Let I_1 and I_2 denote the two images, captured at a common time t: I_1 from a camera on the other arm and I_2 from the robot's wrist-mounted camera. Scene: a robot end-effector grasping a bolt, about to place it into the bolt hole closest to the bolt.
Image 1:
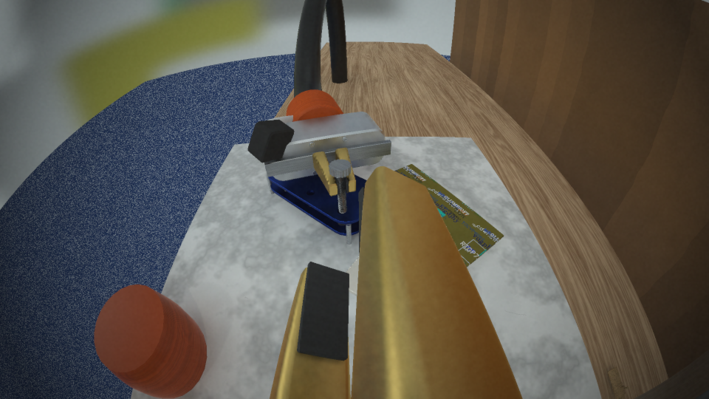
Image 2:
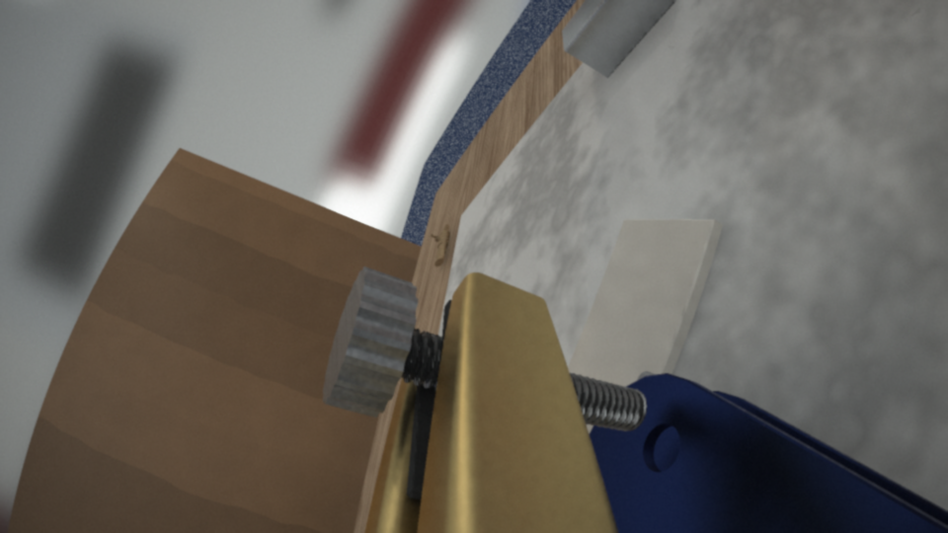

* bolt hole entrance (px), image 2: (660, 447)
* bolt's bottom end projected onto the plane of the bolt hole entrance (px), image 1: (343, 215)
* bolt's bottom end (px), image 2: (632, 410)
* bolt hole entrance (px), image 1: (341, 210)
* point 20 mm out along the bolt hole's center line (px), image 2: (577, 430)
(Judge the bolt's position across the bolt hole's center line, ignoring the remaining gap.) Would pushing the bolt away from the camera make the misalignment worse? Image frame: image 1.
No
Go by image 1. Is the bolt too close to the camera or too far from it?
Too close
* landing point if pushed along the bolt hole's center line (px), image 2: (654, 416)
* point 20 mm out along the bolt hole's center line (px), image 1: (340, 195)
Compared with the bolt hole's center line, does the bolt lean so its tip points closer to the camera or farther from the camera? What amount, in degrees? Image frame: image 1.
closer, 3 degrees
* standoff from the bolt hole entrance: 5.9 mm
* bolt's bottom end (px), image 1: (342, 210)
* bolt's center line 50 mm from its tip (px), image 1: (340, 167)
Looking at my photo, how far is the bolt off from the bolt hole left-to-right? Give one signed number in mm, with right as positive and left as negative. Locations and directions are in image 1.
+1.2 mm
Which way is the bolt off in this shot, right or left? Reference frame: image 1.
It's off to the right.
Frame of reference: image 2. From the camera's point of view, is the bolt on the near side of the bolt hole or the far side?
The far side.
